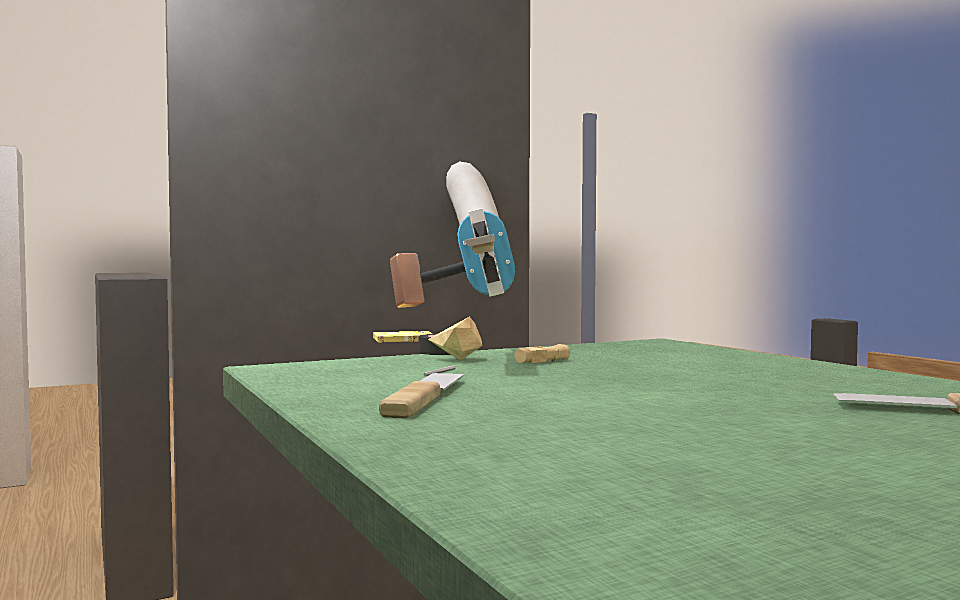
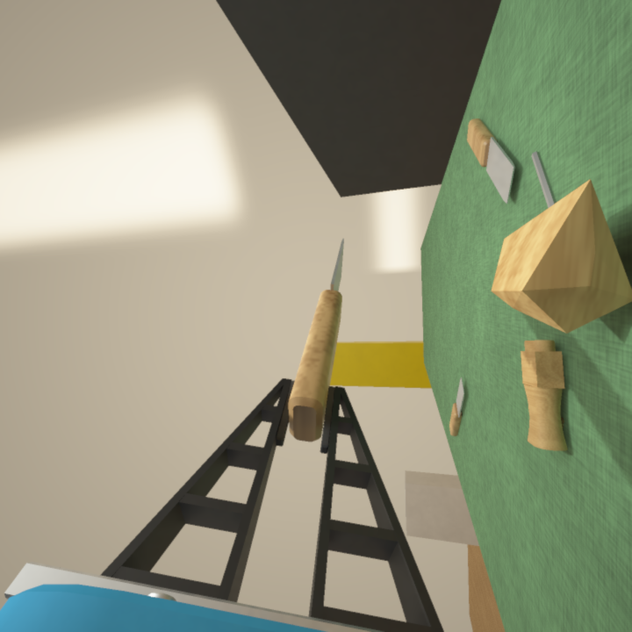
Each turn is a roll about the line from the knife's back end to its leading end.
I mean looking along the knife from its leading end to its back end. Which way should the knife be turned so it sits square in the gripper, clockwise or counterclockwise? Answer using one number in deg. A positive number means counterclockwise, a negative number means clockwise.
3

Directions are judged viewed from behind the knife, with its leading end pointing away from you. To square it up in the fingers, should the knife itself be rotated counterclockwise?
No

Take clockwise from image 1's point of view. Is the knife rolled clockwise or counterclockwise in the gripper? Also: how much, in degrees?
3° clockwise

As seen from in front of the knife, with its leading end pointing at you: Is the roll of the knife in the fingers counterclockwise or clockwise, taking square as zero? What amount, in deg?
3° clockwise
